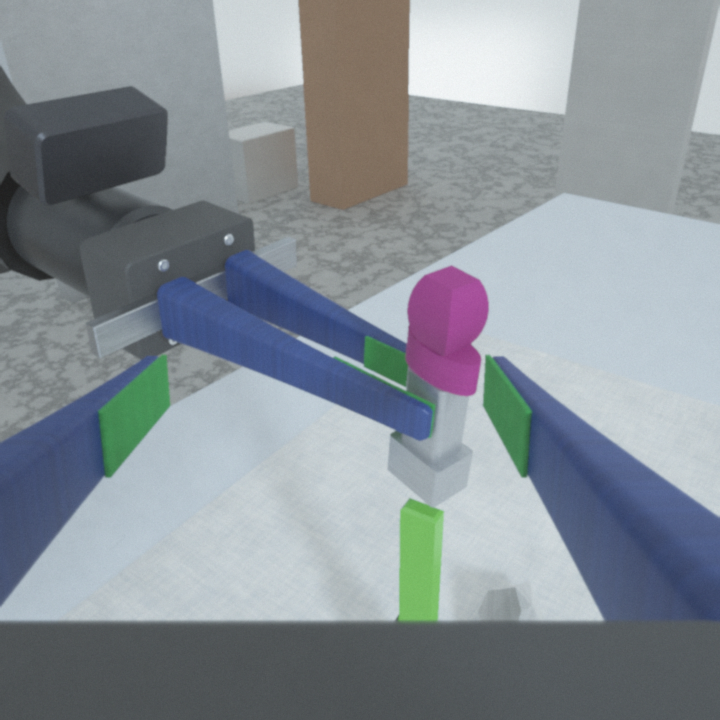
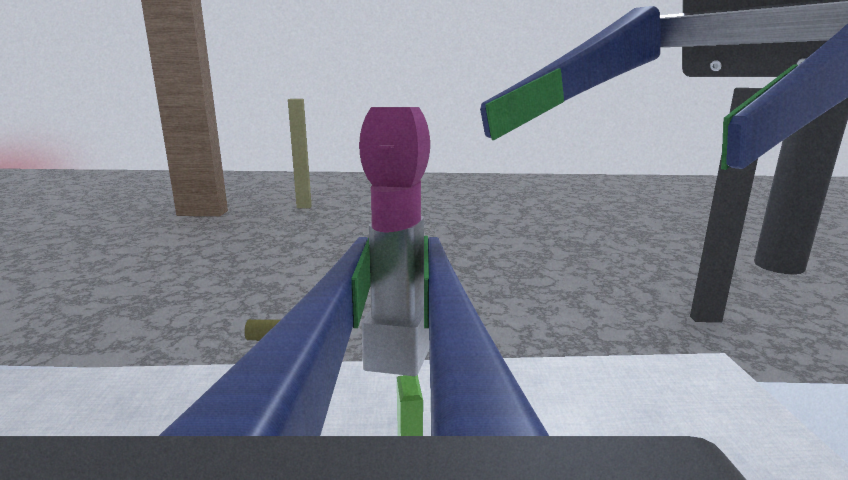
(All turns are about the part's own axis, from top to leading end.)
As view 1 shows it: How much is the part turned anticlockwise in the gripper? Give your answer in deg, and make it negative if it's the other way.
-12
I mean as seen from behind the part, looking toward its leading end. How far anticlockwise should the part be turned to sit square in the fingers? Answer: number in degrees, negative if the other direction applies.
+12
